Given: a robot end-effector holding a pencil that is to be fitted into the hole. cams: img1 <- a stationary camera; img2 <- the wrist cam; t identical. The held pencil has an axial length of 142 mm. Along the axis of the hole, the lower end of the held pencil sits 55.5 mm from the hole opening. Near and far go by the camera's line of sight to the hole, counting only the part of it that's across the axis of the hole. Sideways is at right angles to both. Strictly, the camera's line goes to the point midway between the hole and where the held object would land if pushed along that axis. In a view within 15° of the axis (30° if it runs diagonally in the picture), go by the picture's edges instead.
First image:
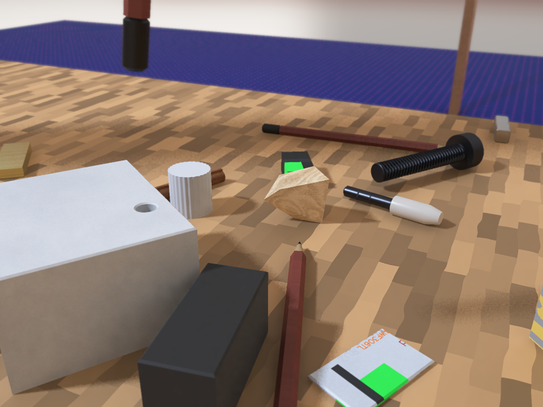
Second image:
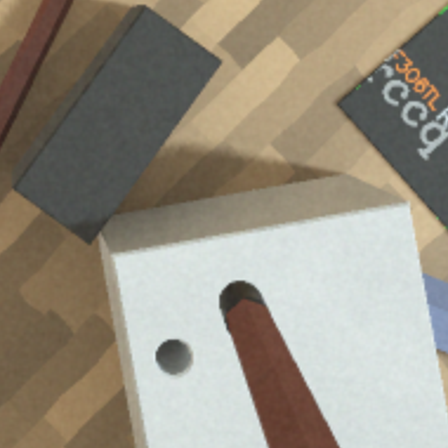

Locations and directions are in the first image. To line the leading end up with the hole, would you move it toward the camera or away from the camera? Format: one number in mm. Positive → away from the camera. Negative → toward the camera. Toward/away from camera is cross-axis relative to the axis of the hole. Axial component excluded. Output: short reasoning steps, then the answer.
The first image: leading end at (134,69), hole at (146,207)
The second image: leading end at (240,301), hole at (173,357)
Let g be the gap along the axis, d the offset away from the first image's camera, and s the offset to the right in the first image
s ≈ 0.9 mm
In the first image it looks 38.7 mm out along the axis: 0.9 g + 0.43 d = 38.7
In the second image it looks -3.3 mm out along the axis: 0.33 g + 0.79 d - 0.51 s = -3.3
Solving: g = 55.9 mm, d = -26.9 mm
Answer: 26.9
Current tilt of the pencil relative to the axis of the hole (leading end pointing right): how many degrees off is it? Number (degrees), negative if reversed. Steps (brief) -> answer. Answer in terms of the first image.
Leading end at (134,69)
10 mm back along its center line: (136,32)
If it were straight, that would be at (131,32)
The difference has a component of 4.9 px right
At about 3.77 px/mm, that's 4.9 / 3.77 = 1.3 mm
Its back end leans asin(1.3 / 10) = 7° that way, so its leading end points left
Answer: -7
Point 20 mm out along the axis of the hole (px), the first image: (140,156)
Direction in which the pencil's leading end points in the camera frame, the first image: [-0.14, 0.90, 0.42]
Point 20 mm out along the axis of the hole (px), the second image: (189,390)
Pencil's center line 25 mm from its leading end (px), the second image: (256,340)
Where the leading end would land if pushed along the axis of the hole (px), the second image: (184,233)
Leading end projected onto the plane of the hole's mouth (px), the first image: (152,242)
